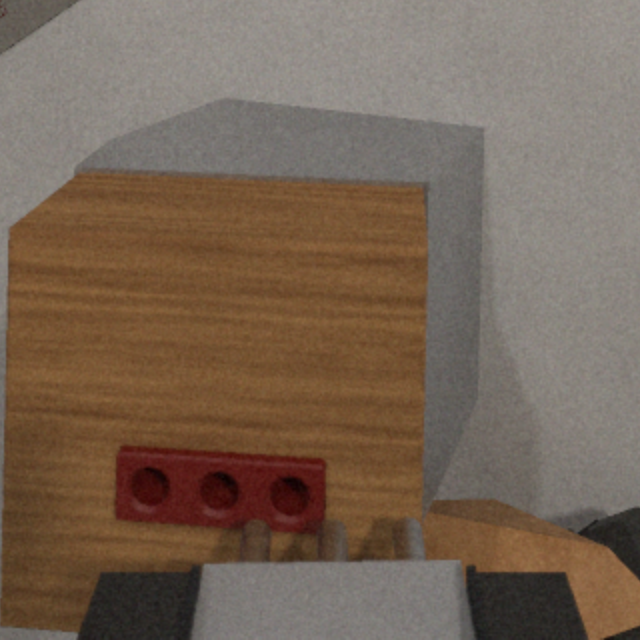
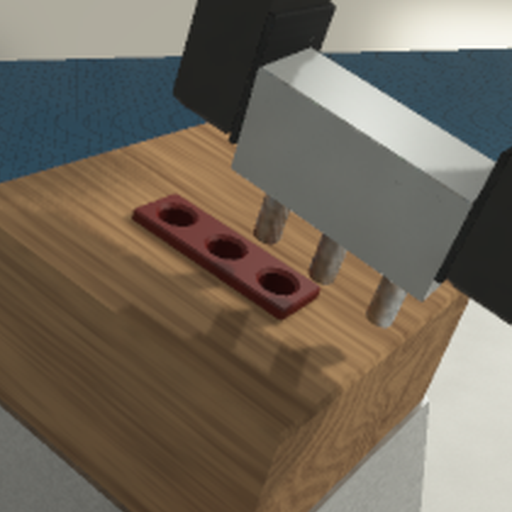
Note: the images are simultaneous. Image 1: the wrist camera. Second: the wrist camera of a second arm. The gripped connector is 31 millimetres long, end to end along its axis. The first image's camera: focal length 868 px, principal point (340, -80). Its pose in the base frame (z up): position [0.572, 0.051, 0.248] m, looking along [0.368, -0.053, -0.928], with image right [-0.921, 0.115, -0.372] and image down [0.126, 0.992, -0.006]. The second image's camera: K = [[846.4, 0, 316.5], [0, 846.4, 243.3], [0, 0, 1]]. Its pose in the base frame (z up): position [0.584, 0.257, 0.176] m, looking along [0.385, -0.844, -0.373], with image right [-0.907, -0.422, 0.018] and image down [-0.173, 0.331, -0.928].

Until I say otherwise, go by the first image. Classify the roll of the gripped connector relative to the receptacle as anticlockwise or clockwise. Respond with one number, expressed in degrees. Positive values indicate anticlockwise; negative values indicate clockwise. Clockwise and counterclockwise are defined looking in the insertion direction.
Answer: 1.3
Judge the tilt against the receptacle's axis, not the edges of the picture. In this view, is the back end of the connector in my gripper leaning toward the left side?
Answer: No
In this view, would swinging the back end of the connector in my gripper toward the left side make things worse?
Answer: No
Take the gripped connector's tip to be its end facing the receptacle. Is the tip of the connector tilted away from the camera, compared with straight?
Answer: No
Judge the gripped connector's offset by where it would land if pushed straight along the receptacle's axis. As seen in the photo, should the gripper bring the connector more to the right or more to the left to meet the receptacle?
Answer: It should bring it more to the left.
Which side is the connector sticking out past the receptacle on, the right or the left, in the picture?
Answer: right
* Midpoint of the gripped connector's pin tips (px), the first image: (332, 531)
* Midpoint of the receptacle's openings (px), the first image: (218, 494)
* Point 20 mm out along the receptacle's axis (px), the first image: (190, 585)
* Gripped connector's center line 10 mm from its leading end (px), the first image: (332, 586)
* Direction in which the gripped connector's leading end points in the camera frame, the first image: [-0.01, -0.10, 0.99]
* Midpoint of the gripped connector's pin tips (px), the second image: (321, 275)
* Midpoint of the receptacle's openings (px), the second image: (226, 246)
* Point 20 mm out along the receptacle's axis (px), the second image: (252, 149)
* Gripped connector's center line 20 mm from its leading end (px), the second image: (359, 180)
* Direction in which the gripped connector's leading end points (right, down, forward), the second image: [-0.28, 0.74, 0.62]
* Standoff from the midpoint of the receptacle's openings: 6.4 mm
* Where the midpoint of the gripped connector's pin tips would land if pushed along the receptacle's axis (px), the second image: (311, 304)
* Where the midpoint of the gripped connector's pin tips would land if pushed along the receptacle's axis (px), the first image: (335, 505)
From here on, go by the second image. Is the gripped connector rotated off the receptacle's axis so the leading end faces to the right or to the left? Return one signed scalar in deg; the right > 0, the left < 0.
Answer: -1.6
